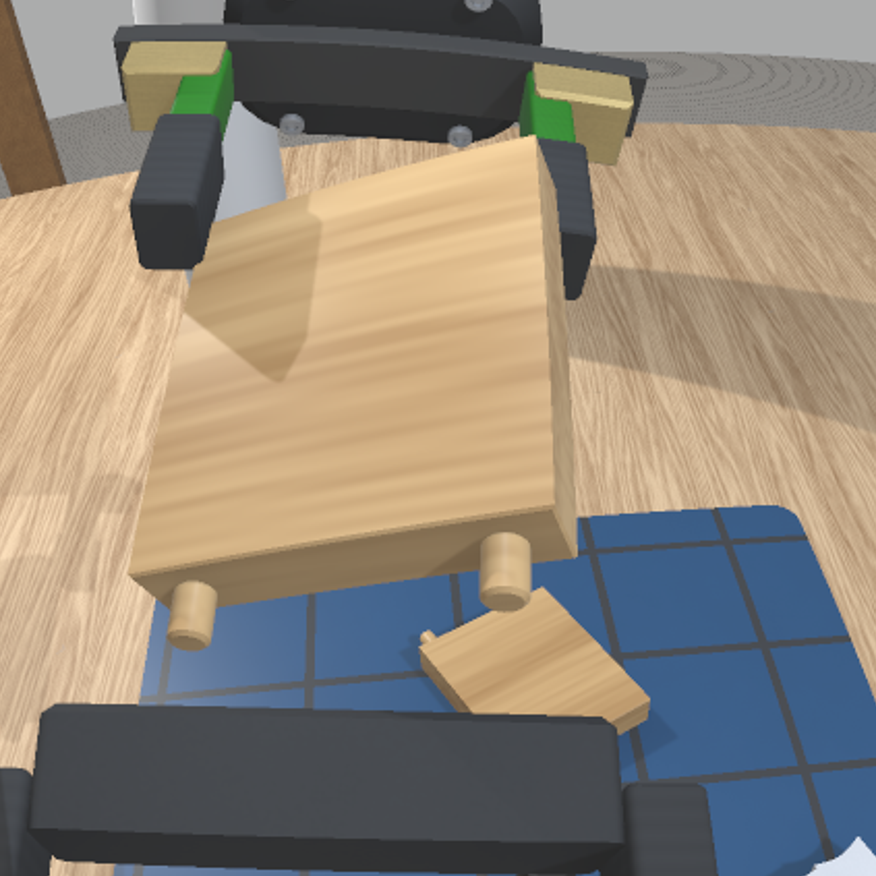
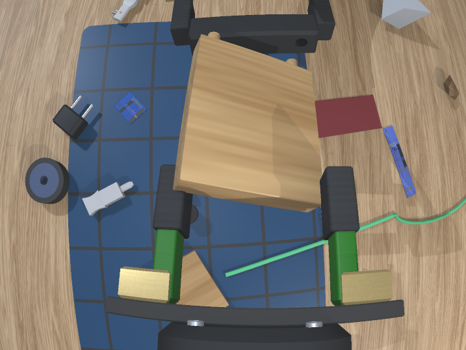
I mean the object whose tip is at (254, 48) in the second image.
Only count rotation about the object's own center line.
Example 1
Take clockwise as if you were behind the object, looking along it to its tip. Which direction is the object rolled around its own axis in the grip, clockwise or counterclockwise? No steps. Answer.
Clockwise
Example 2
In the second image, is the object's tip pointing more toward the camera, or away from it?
Away
